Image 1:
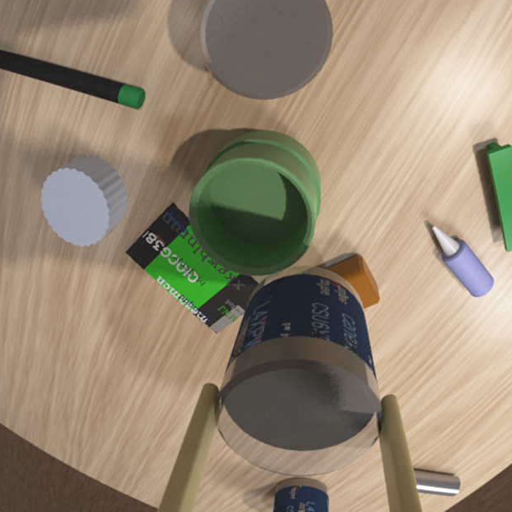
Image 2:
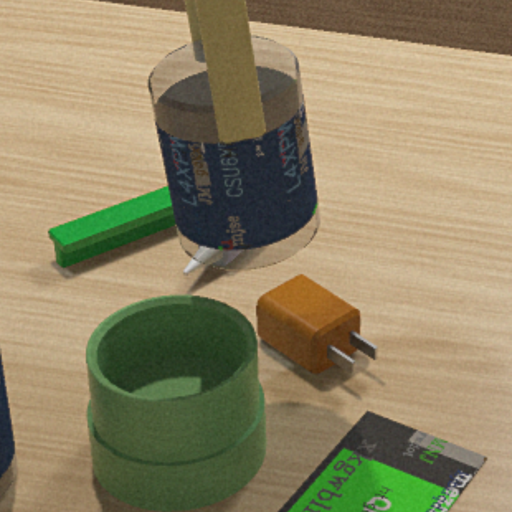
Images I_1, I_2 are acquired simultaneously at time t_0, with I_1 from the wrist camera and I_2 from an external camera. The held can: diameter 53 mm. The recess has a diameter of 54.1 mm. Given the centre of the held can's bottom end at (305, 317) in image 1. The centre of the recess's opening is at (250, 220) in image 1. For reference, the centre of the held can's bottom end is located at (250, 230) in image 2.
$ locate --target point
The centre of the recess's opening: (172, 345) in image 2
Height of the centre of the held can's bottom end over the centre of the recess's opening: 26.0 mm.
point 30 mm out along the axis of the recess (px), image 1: (238, 249)
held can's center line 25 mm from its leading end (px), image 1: (303, 348)
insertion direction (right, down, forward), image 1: [0.04, -0.33, 0.94]
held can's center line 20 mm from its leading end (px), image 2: (243, 187)
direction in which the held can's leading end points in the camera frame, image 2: [0.04, 0.83, 0.56]
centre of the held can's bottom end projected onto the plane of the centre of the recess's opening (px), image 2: (252, 285)
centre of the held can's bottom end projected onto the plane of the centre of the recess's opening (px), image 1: (307, 286)
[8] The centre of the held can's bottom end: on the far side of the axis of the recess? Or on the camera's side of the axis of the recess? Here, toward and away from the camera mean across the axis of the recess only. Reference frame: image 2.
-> far side
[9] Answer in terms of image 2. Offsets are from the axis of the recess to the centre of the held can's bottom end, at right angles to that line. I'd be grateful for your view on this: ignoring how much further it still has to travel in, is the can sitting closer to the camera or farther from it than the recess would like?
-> farther
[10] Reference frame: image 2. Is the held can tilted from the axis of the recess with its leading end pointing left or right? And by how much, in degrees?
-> 6° right
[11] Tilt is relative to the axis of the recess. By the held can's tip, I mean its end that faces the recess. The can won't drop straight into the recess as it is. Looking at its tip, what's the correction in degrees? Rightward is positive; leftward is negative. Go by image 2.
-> -6°
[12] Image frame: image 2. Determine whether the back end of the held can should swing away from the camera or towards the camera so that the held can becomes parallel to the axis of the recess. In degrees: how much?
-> 0°
